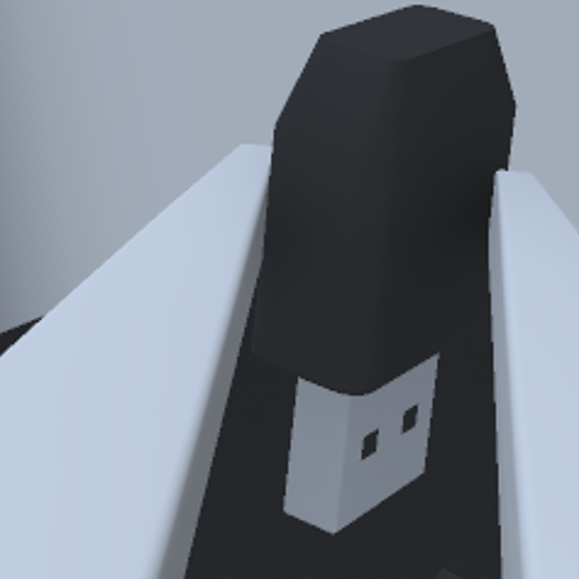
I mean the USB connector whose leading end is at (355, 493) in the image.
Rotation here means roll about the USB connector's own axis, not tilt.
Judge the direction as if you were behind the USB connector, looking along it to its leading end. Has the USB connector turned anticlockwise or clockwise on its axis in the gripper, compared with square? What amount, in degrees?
clockwise, 31 degrees

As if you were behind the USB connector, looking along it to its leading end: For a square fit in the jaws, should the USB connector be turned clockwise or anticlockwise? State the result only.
anticlockwise

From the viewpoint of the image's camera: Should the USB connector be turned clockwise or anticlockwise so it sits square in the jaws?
anticlockwise
